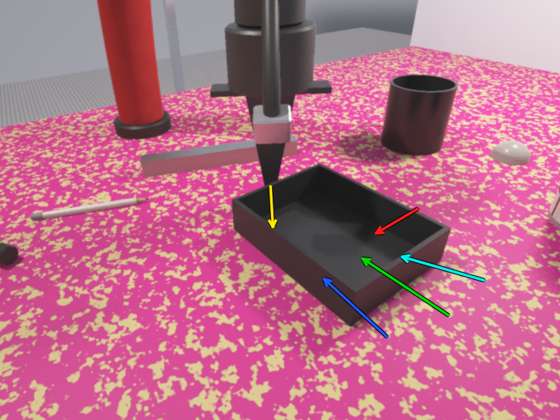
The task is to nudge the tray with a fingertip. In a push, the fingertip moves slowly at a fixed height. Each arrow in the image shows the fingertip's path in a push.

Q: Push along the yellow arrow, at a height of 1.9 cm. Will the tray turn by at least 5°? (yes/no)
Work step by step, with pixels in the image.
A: The push goes from (270, 186) to (272, 227).
In the image, it goes mostly down.
The center of mass is at (331, 234). Projected to the push's height, it's at (331, 227).
The push's line passes left of the center of mass.
Pushing down, left of the center of mass, turns it counterclockwise.
Answer: yes
